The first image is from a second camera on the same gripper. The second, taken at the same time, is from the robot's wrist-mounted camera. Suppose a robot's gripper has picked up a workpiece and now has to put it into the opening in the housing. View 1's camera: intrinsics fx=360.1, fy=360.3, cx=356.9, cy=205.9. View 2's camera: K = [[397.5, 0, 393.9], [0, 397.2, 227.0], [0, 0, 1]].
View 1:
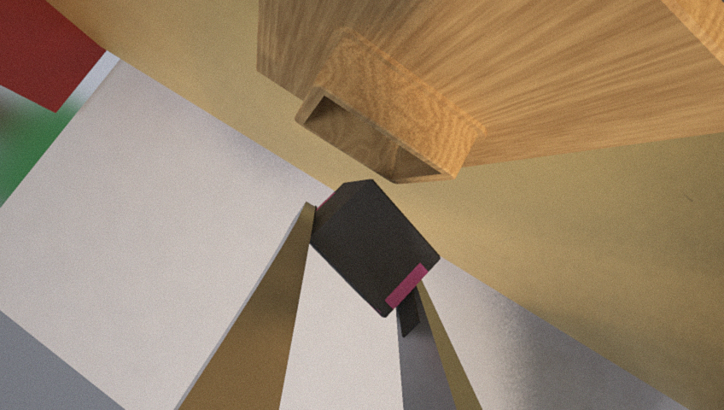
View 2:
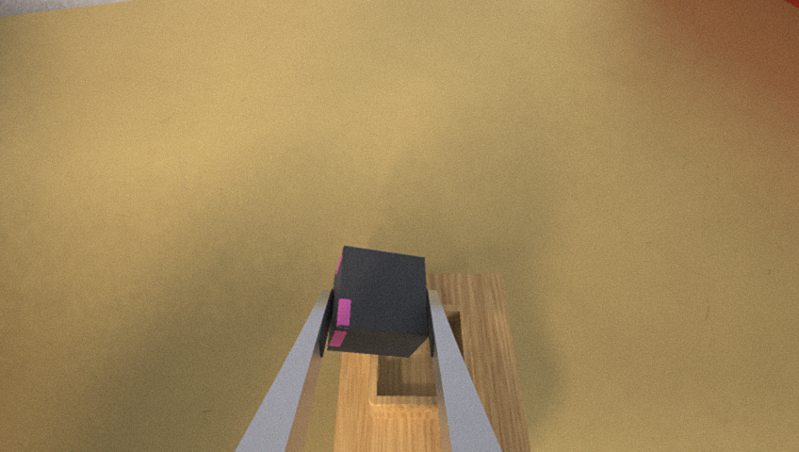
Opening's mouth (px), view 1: [364, 146]
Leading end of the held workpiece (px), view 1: [388, 215]
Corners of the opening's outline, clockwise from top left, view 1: [324, 95], [442, 173], [390, 179], [303, 124]
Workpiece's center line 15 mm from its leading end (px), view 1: [356, 248]
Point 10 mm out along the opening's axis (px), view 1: [347, 176]
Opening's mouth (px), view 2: [420, 351]
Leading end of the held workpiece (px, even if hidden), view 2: [370, 315]
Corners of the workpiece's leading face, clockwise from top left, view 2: [335, 277], [405, 286], [406, 356], [328, 349]
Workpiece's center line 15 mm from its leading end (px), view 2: [378, 299]
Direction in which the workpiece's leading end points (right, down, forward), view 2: [-0.27, 0.57, 0.78]
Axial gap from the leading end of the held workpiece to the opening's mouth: 12.1 mm
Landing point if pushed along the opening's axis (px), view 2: [372, 326]
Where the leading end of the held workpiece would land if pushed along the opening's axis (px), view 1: [405, 183]
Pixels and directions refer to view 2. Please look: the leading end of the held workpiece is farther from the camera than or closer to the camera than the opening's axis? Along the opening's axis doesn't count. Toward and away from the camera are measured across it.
Farther
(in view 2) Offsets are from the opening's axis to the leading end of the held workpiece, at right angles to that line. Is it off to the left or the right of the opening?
left
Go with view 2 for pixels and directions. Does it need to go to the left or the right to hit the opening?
right
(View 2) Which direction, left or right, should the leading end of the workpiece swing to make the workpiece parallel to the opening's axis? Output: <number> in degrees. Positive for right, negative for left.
17
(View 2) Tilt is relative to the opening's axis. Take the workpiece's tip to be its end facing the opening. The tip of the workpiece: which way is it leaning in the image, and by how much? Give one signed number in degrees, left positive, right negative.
17°
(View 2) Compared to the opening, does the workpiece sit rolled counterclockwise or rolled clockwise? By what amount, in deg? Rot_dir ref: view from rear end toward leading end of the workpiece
1 degree counterclockwise
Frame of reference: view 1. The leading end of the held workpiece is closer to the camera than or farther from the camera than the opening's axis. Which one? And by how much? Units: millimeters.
15.5 mm farther
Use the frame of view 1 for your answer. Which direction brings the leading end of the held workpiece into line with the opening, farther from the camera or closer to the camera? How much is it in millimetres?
15.5 mm closer
